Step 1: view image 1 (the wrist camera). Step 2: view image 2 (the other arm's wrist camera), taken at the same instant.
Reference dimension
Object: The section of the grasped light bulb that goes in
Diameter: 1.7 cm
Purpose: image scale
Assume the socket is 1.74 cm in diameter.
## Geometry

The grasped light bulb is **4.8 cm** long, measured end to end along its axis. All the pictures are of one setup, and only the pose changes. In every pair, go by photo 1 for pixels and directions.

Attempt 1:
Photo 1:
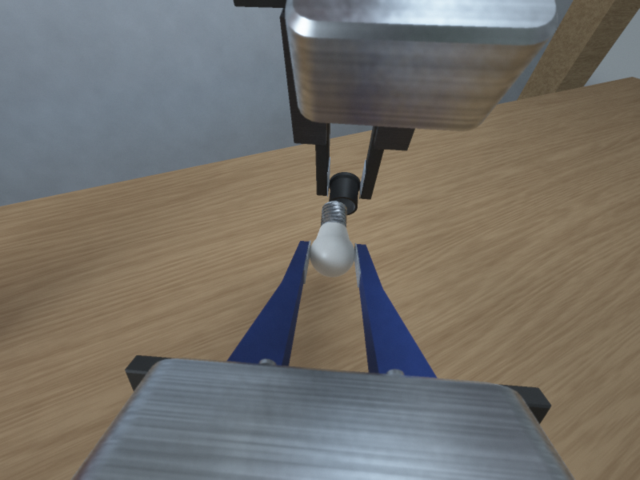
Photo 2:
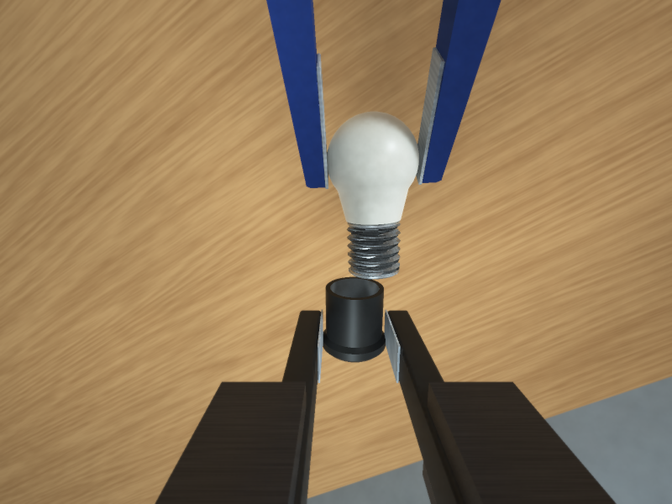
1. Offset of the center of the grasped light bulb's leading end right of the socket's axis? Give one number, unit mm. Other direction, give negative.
-5.7

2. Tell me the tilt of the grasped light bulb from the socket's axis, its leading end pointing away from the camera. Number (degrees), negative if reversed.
-2

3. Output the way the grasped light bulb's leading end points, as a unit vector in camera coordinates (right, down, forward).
[0.07, -0.86, 0.51]

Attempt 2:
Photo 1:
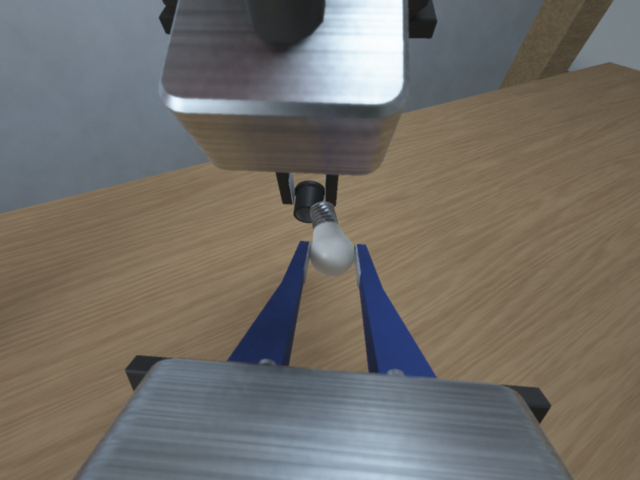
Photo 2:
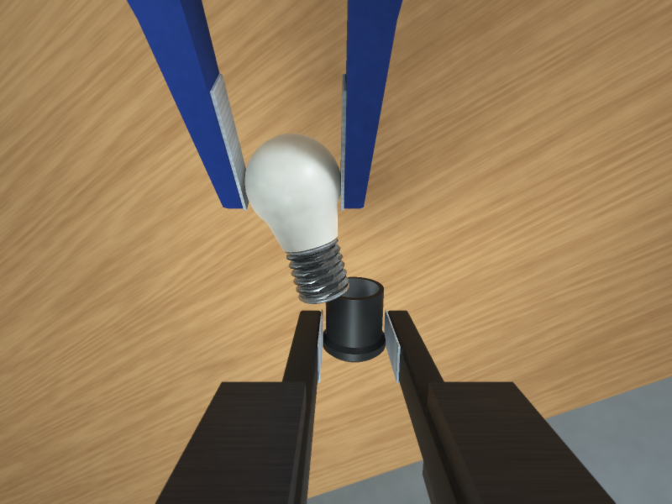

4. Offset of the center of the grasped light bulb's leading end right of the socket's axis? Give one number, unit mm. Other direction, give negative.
9.2

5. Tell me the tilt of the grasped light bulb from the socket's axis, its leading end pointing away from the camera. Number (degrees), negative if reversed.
1

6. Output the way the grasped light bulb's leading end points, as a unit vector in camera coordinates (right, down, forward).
[-0.17, -0.85, 0.50]

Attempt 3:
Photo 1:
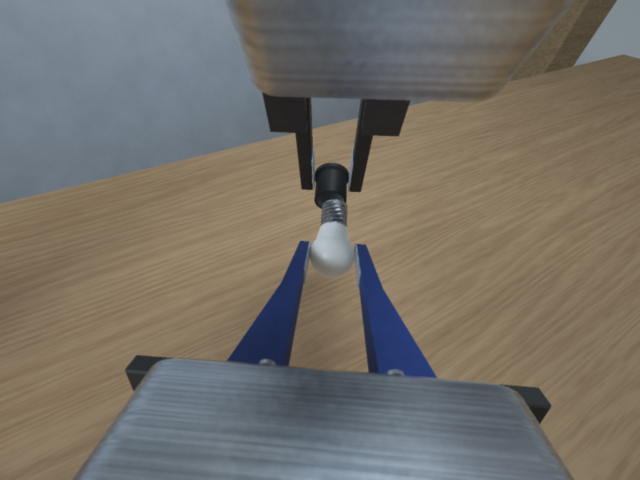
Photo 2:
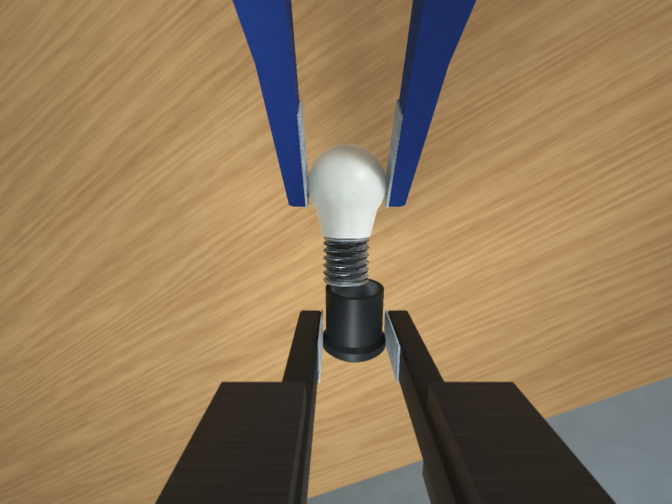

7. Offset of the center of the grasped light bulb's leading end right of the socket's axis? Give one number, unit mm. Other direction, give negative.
3.1

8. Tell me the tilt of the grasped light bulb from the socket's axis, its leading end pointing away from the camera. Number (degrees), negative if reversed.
-7

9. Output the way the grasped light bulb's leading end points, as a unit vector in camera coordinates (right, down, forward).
[0.08, -0.91, 0.40]

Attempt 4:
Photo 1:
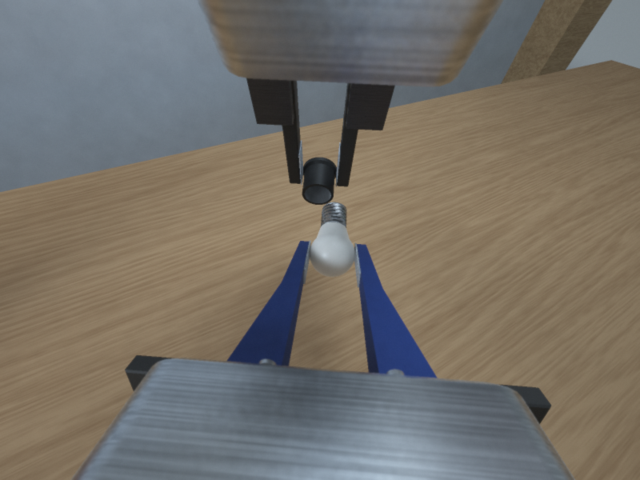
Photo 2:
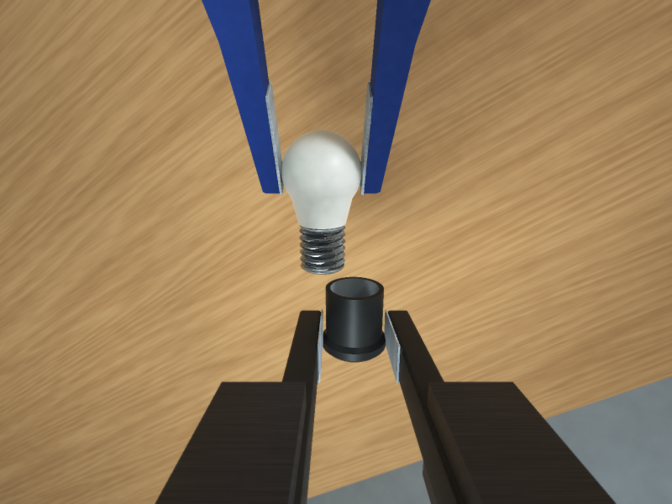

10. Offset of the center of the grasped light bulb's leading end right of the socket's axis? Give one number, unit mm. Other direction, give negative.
11.7

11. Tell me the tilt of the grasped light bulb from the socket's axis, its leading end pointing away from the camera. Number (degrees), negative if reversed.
3

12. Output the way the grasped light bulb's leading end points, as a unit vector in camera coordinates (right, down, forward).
[0.08, -0.83, 0.55]
